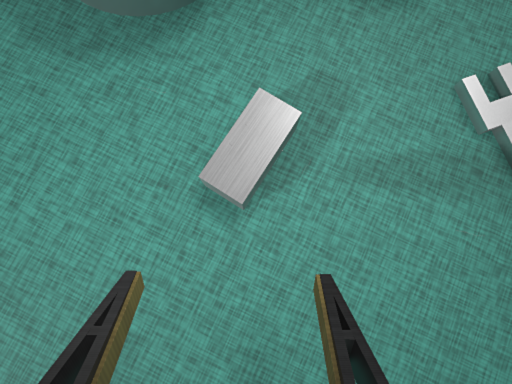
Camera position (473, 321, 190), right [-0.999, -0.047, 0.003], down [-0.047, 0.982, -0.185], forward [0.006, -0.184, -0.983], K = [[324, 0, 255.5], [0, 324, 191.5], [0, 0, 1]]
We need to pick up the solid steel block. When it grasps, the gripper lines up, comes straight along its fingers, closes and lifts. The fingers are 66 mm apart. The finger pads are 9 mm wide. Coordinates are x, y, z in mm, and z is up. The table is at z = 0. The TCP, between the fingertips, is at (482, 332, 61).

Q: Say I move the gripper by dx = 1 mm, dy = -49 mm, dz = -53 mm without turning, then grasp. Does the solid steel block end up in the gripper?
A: Yes

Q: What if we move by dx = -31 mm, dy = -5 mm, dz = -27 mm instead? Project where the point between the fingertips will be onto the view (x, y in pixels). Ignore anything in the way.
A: (300, 268)

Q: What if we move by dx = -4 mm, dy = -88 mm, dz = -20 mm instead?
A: (250, 93)
